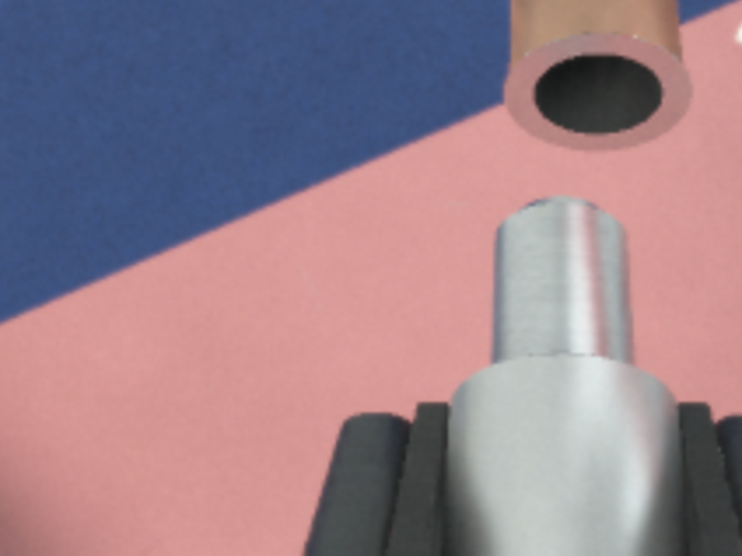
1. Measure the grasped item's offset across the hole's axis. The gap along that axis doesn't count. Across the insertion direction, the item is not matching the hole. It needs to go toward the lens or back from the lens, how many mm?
Toward the lens, 2.5 mm.

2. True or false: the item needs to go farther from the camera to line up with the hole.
False

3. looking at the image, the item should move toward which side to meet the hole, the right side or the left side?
the right side

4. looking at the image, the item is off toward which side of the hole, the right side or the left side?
the left side

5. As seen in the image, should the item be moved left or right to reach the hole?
Right
